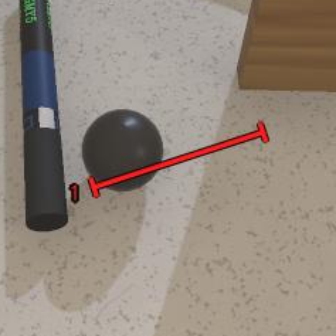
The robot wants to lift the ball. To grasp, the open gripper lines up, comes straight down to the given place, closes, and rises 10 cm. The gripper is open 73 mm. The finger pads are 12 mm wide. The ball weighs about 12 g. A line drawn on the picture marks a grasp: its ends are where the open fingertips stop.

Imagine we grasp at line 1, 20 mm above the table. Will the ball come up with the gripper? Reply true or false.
false
